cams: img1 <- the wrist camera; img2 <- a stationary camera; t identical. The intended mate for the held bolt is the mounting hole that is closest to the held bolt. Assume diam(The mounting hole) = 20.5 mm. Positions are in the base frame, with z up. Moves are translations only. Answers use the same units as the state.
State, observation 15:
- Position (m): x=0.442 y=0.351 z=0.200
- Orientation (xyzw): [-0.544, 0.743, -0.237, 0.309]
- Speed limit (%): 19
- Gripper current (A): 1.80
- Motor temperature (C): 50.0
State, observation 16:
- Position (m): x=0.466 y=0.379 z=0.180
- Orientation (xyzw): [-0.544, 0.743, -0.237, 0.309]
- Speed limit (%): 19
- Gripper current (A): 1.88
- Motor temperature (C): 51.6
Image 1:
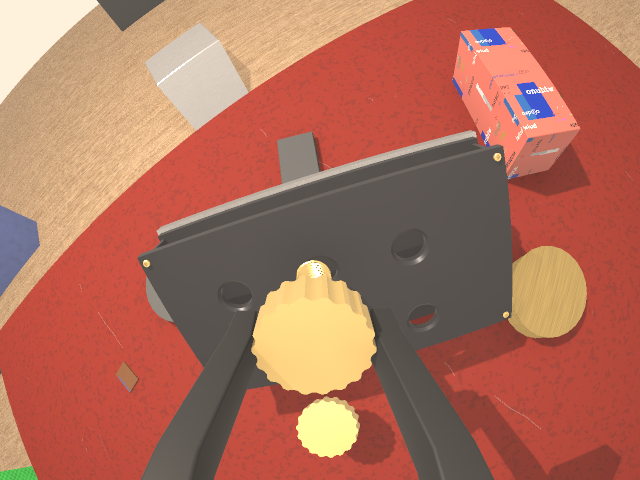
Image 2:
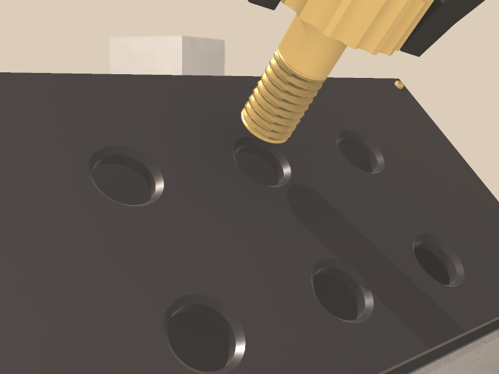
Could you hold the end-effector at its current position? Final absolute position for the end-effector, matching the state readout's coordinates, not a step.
x=0.466 y=0.379 z=0.180

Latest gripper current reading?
1.88 A
